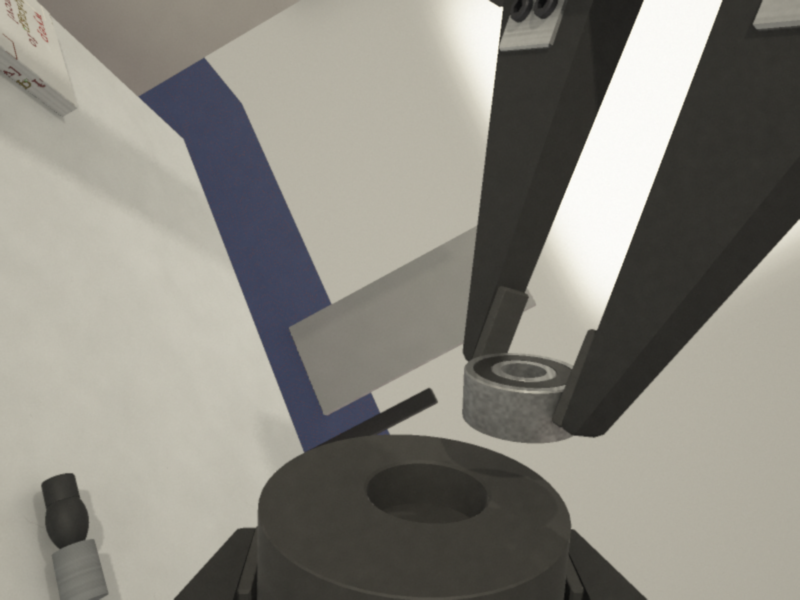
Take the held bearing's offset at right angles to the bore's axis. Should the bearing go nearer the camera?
Yes
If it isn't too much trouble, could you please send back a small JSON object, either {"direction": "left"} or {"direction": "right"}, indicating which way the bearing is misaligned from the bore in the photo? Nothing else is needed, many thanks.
{"direction": "right"}
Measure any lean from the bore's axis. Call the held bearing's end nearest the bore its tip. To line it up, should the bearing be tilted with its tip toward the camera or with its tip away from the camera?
Tilt it 2° with its tip toward the camera.
